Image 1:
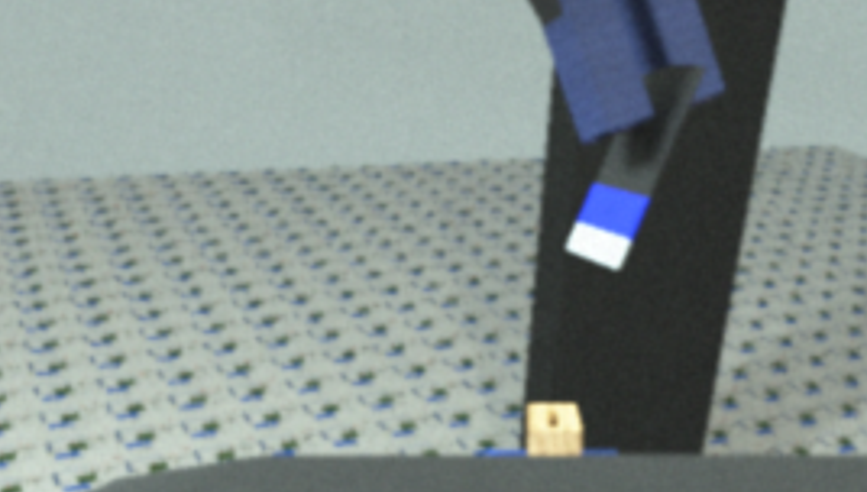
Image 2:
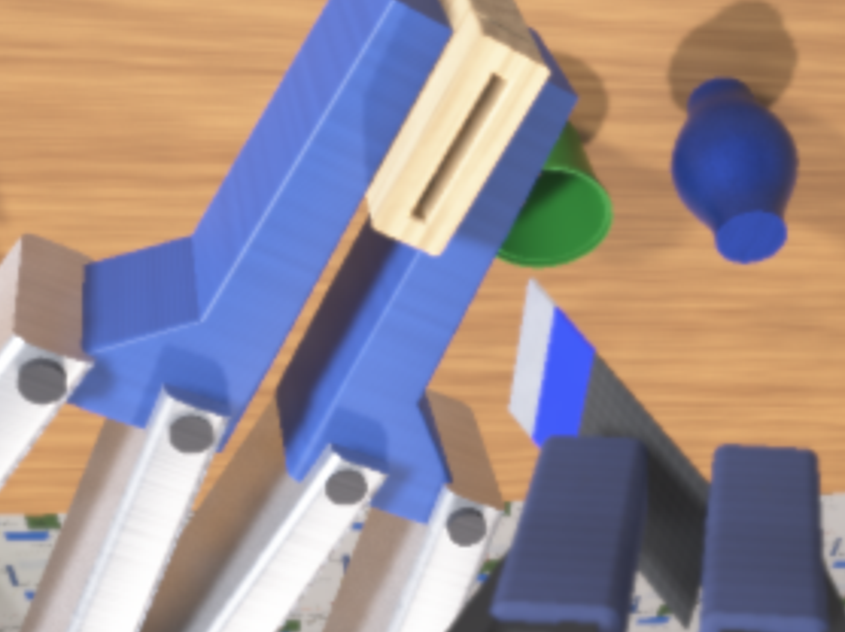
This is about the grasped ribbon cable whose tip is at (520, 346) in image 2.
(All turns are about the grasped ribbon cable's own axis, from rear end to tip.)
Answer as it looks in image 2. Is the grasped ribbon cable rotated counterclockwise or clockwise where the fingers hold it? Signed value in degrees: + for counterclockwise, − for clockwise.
-12.6
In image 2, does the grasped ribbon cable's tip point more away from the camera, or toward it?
Away
